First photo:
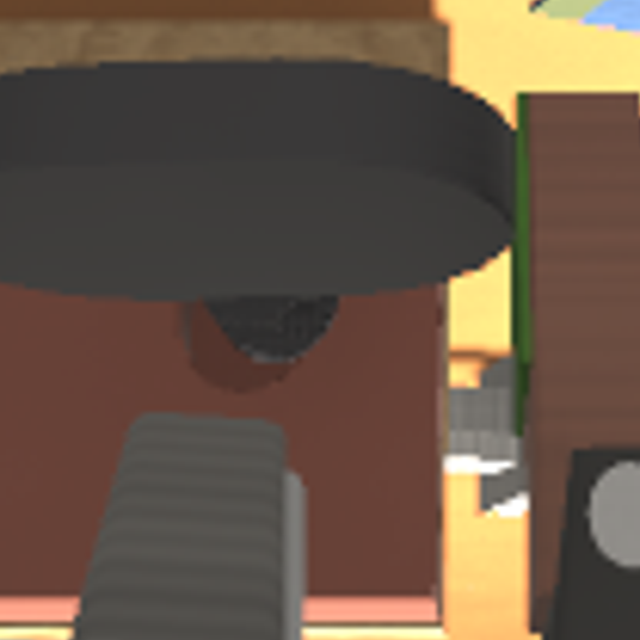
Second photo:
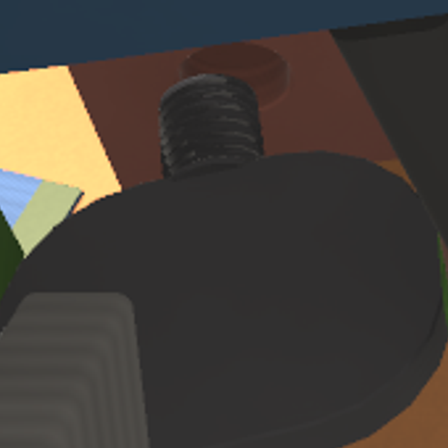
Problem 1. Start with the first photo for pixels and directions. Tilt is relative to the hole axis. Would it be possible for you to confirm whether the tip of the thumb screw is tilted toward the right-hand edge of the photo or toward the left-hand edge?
It is tilted toward the right-hand edge.
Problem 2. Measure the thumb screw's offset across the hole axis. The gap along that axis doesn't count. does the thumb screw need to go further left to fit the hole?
yes
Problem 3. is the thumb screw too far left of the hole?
no
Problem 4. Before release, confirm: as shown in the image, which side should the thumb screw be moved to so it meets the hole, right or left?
Left
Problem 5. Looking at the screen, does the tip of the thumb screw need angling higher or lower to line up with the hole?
Higher
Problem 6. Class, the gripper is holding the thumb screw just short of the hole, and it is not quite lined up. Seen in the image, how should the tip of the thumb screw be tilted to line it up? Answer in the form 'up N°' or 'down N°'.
up 2°
